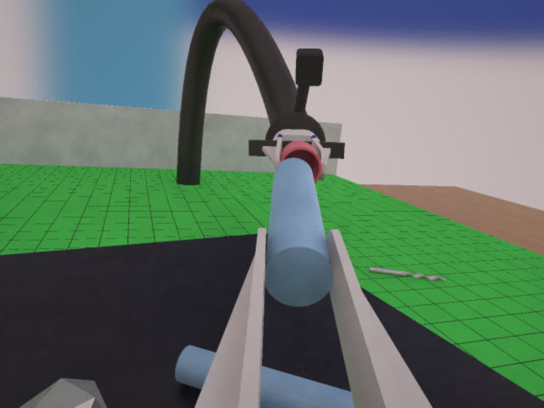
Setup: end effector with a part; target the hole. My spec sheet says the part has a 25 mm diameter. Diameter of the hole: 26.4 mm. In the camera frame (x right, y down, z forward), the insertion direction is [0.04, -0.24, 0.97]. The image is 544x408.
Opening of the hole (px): x=300, y=168
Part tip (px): x=293, y=176
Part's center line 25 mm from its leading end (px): x=293, y=189
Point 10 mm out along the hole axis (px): x=300, y=170
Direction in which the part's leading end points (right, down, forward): [0.03, -0.37, 0.93]
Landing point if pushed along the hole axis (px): x=292, y=170
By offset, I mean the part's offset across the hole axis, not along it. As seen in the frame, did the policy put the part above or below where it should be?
Below
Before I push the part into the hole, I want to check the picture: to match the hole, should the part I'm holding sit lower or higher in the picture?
higher
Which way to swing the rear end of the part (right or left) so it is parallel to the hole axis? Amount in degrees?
0 degrees
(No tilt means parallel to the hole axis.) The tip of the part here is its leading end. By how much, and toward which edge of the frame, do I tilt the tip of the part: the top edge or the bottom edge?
8° toward the bottom edge
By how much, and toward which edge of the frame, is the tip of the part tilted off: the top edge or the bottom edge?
8° toward the top edge
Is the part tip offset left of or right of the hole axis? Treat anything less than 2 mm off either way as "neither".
Left
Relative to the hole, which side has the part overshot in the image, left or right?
Left
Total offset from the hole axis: 5.7 mm
